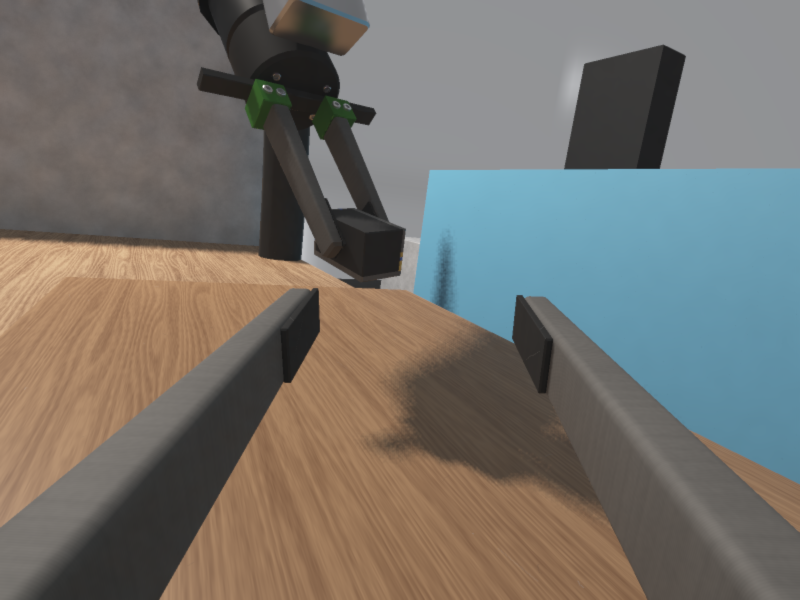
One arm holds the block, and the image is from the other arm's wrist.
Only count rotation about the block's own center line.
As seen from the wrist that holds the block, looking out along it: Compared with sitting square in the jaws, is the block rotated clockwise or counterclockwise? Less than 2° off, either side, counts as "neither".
clockwise
